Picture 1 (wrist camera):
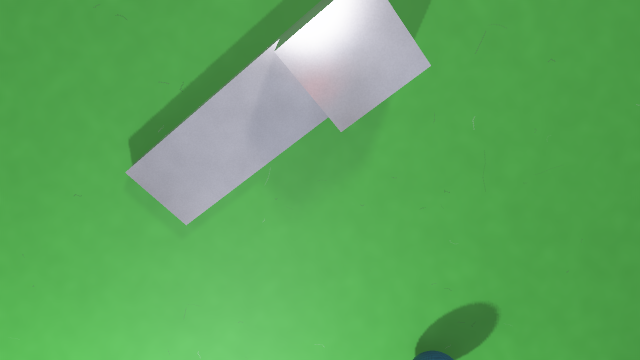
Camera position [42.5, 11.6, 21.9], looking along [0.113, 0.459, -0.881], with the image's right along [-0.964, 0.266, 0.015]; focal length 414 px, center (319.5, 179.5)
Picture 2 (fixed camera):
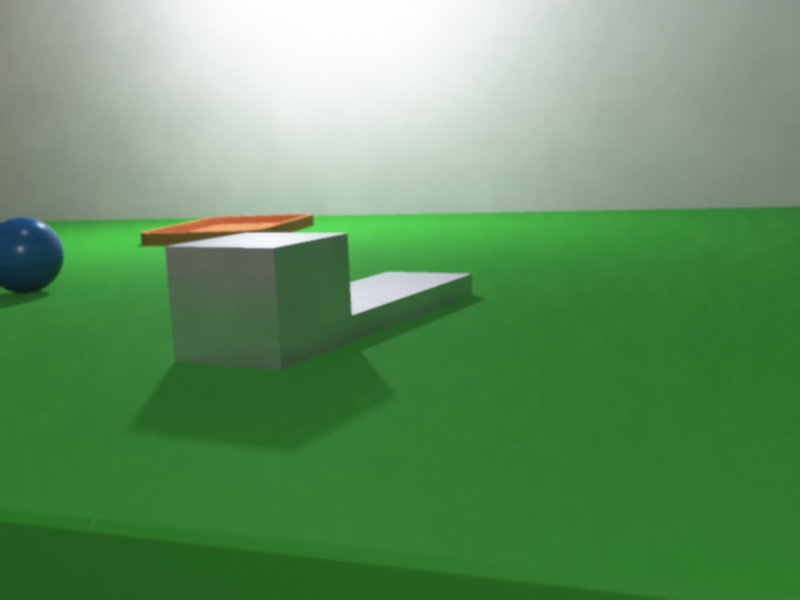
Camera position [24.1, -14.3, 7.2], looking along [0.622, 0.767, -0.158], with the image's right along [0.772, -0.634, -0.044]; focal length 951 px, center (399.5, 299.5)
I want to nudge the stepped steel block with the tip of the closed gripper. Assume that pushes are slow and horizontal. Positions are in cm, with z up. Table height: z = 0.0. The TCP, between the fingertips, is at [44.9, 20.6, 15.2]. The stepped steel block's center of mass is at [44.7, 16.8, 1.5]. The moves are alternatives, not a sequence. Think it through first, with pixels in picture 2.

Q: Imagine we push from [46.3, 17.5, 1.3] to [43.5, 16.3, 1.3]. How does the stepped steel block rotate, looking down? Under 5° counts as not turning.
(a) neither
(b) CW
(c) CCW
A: Center of mass: [308, 298]
Path: [332, 296] to [291, 308]
The line of the push goes through the center of mass.
That leaves almost no lever to turn it.
Answer: a

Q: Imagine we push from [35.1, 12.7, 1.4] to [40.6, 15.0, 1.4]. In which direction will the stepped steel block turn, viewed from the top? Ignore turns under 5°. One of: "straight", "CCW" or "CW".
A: Center of mass: [308, 298]
Path: [120, 357] to [241, 321]
The line of the push goes through the center of mass.
That leaves almost no lever to turn it.
Answer: straight

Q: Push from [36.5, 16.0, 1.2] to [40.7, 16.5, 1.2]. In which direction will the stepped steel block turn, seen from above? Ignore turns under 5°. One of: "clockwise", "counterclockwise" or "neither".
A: Center of mass: [308, 298]
Path: [120, 342] to [224, 322]
Looking along the push, its line passes 0.1 cm left of the center of mass.
That leaves almost no lever to turn it.
Answer: neither
